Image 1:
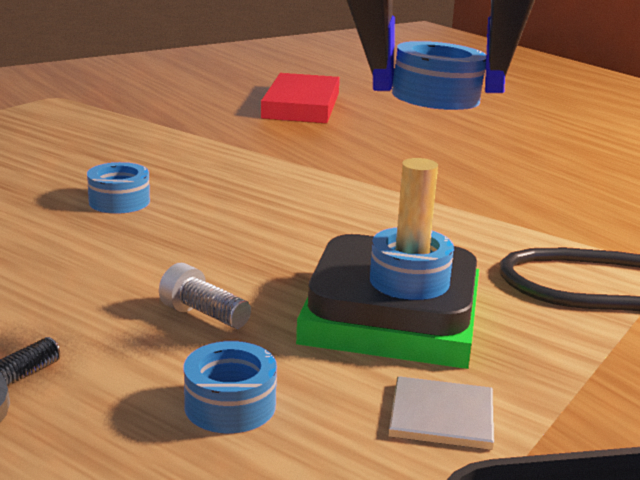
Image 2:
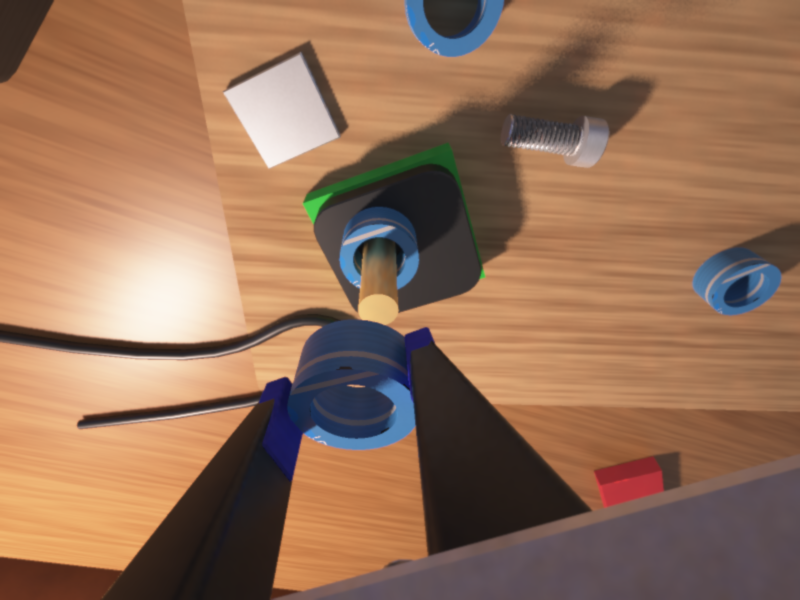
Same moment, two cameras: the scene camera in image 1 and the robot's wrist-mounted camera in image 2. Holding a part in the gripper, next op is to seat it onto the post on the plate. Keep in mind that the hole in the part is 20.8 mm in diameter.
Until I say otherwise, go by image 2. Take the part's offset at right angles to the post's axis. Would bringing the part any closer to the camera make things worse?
Yes
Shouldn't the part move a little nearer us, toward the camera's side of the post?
No
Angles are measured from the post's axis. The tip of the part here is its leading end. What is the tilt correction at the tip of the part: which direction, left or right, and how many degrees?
Left, 2°
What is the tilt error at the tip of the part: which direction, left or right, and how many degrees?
Right, 2°
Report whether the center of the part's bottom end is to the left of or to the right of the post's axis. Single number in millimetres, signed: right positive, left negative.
-5
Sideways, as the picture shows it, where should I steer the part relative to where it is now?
Further right
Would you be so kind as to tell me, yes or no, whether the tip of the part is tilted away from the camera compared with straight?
No
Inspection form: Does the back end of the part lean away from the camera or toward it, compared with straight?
The back end leans 2° away from the camera.
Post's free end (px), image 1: (420, 163)
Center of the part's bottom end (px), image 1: (435, 97)
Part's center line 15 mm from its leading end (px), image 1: (441, 55)
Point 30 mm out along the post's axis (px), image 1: (427, 84)
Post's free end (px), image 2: (378, 310)
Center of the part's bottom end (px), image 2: (359, 362)
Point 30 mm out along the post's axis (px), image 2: (376, 378)
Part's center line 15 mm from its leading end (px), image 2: (354, 408)
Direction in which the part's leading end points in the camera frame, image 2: [0.00, -0.62, 0.79]
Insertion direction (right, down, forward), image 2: [-0.03, -0.59, 0.81]
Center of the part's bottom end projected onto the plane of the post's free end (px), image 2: (363, 303)
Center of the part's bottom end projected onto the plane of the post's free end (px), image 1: (428, 168)
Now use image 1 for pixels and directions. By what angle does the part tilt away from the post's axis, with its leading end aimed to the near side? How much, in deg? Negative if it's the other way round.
1
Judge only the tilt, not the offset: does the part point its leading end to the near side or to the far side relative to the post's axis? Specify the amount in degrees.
Near side, 1°
